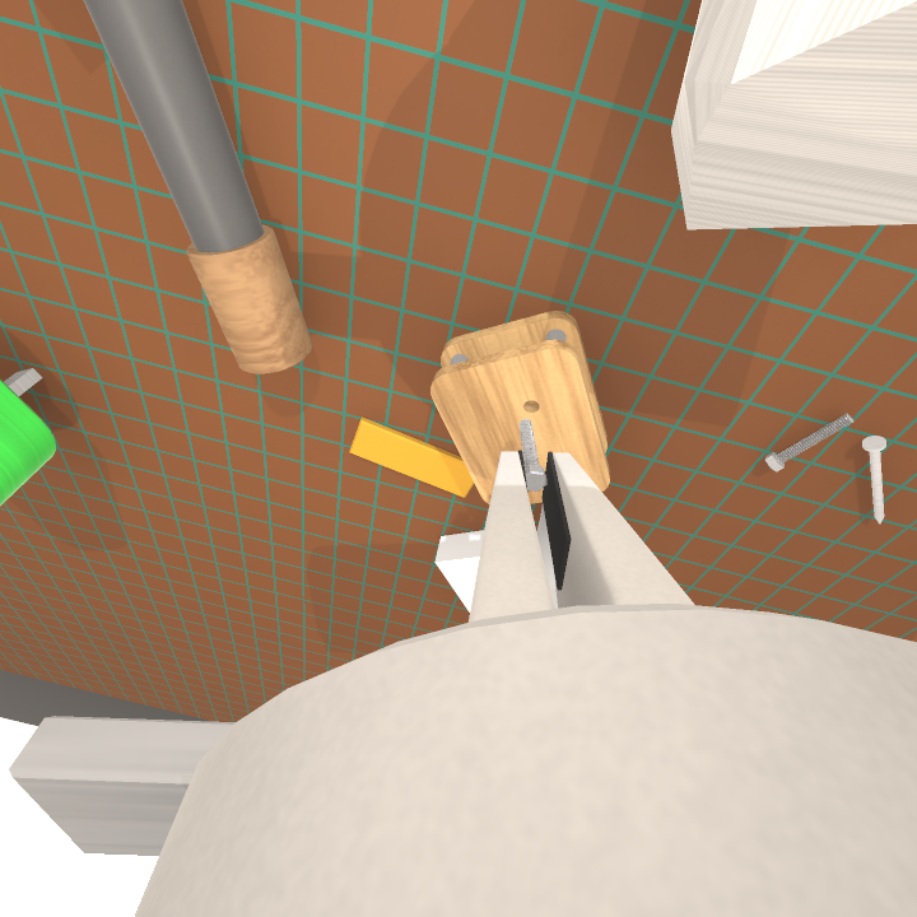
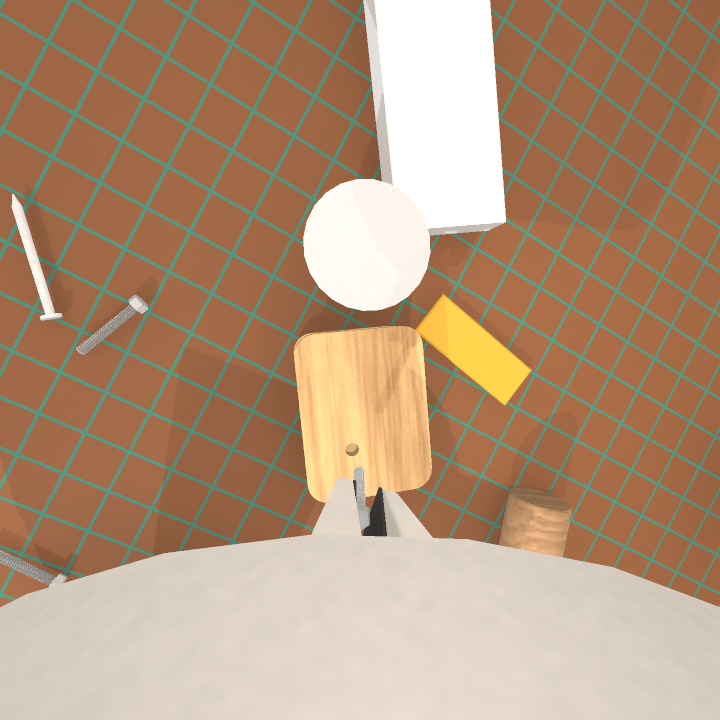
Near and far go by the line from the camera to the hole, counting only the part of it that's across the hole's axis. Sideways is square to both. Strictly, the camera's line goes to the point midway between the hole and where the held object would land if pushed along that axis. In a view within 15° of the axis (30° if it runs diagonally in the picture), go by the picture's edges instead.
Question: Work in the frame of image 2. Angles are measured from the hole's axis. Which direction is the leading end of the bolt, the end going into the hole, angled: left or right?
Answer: right
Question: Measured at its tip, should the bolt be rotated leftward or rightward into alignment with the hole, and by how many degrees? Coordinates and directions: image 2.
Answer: Leftward, 12°
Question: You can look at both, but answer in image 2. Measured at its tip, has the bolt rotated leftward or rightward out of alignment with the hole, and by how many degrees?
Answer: Rightward, 12°
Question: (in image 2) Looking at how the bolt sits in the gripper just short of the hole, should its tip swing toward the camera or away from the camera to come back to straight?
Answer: Its tip should swing 2° away from the camera.
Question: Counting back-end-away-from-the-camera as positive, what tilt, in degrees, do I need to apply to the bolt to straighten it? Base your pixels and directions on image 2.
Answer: -2 degrees
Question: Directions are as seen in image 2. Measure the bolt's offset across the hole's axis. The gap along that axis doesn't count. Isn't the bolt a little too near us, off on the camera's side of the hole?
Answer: No
